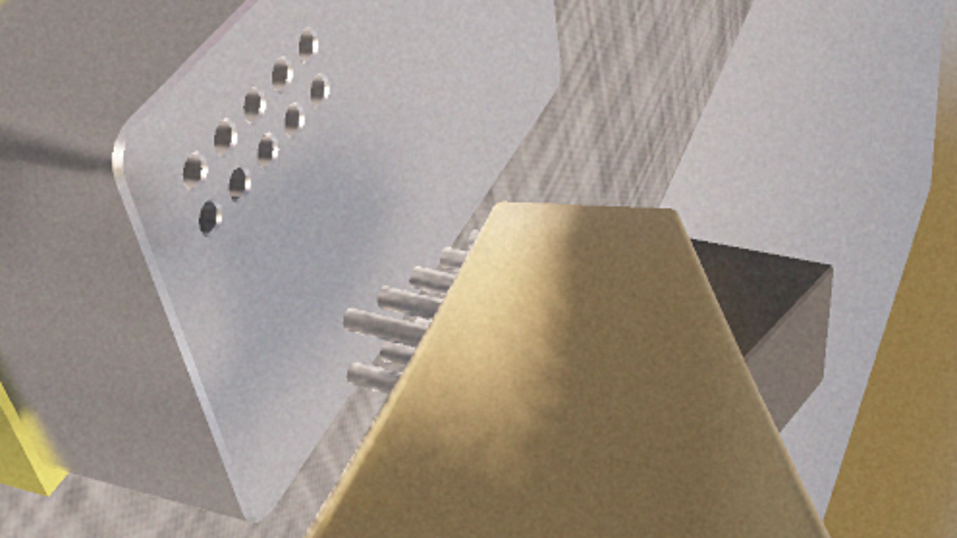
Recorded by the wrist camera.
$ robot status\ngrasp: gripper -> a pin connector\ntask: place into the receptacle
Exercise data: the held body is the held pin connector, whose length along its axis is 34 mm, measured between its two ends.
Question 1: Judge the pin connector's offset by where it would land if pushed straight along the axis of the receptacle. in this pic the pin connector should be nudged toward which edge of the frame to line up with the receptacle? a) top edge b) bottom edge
a
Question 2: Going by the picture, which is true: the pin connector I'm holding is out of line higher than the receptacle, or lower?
lower
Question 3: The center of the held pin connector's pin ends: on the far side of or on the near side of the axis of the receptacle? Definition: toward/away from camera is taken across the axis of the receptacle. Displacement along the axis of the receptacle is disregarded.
far side
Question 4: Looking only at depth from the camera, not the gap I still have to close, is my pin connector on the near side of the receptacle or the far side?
It's on the far side.
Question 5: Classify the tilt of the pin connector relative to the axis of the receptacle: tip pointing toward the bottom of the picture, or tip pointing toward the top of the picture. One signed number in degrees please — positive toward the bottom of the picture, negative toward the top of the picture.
-1
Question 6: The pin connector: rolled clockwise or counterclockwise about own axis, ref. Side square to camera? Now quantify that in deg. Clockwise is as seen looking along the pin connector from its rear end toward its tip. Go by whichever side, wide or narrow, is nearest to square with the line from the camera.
28° counterclockwise
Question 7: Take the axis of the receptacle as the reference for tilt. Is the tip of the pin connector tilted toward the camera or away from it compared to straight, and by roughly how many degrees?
Away from the camera, 5°
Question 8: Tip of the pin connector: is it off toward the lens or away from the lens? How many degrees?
Away from the lens, 5°
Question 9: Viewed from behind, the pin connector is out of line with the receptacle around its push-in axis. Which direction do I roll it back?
Counterclockwise
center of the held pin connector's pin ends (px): [416, 303]
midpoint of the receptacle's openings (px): [261, 129]
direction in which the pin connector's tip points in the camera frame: [-0.87, -0.22, 0.44]
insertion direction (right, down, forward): [-0.92, -0.20, 0.35]
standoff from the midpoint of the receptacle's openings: 17.0 mm
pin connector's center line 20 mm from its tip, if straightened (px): [624, 345]
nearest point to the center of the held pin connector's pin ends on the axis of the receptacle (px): [426, 156]
